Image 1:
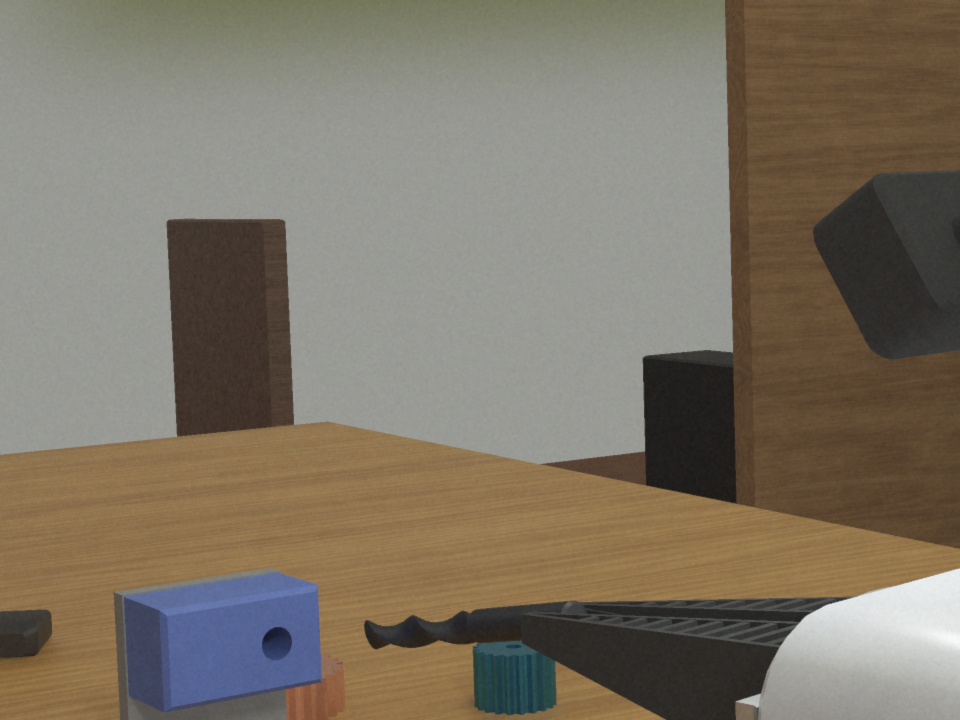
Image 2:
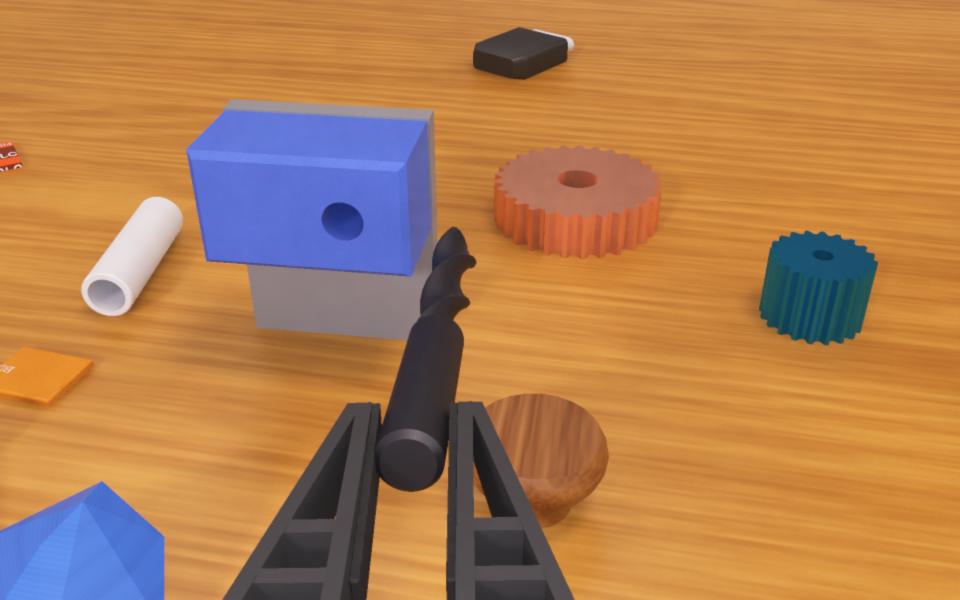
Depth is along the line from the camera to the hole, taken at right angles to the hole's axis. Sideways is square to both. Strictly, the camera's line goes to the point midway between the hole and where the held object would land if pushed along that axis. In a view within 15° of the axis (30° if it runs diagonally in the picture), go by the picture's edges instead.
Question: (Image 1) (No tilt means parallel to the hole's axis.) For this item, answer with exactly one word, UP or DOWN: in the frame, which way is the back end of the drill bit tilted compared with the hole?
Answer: UP
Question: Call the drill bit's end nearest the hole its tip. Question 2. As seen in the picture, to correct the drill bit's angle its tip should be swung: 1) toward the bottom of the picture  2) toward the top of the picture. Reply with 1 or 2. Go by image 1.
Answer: 2
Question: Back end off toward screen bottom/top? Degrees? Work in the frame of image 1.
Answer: Toward screen top, 13°
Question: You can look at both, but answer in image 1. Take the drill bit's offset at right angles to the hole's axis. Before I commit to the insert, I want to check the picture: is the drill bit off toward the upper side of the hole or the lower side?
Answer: It's off toward the upper side in the picture.
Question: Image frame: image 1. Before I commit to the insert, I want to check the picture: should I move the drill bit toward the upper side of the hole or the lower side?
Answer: Move it toward the lower side in the picture.
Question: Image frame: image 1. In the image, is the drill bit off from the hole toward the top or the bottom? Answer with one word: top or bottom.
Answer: top
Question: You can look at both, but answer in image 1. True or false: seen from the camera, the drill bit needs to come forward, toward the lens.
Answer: True
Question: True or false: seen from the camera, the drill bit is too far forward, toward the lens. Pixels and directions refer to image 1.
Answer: False
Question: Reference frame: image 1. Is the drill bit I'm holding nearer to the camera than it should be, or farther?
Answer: It's farther than it should be.
